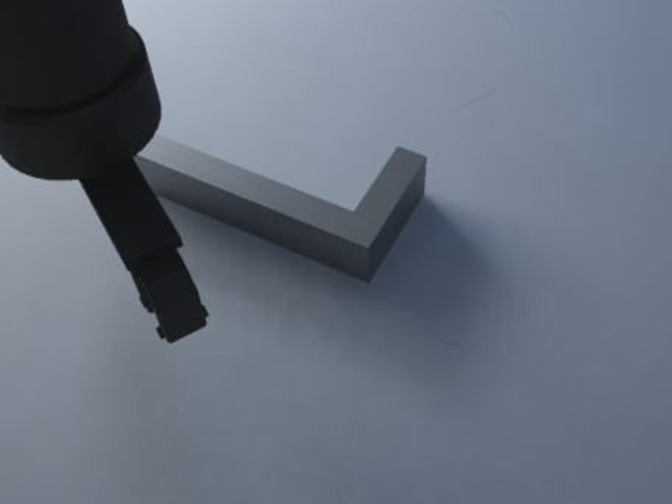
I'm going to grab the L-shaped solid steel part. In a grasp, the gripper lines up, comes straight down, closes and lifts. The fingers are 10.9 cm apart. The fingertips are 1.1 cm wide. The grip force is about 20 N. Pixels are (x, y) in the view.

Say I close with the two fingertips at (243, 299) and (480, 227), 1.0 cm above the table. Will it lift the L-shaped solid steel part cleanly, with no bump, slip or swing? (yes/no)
no
